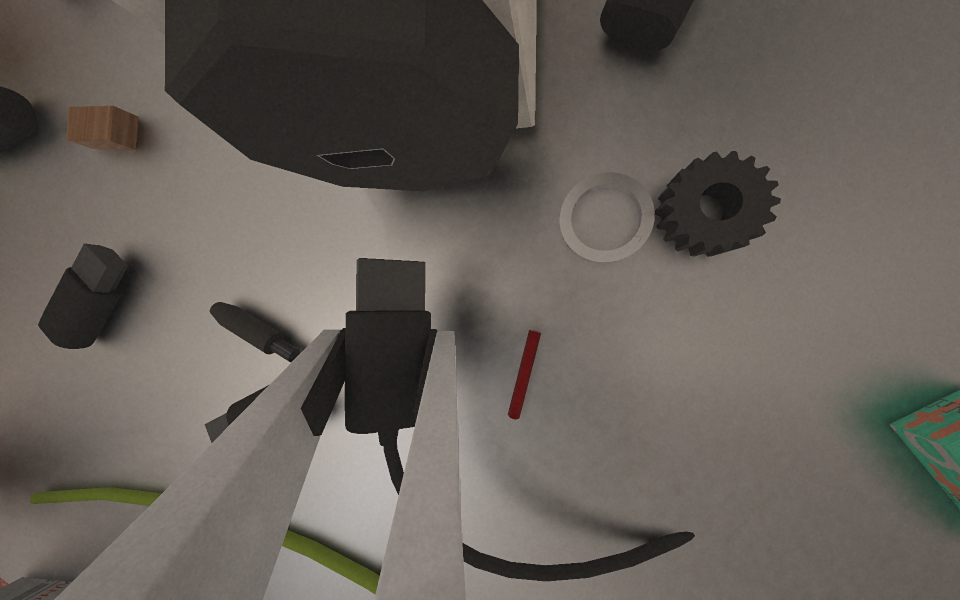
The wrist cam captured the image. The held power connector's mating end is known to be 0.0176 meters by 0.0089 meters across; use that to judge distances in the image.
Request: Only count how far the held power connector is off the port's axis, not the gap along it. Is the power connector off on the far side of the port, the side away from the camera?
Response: Yes
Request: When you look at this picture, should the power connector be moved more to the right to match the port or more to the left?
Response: left
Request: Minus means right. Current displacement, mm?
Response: -7.9 mm
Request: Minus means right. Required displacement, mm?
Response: 7.9 mm
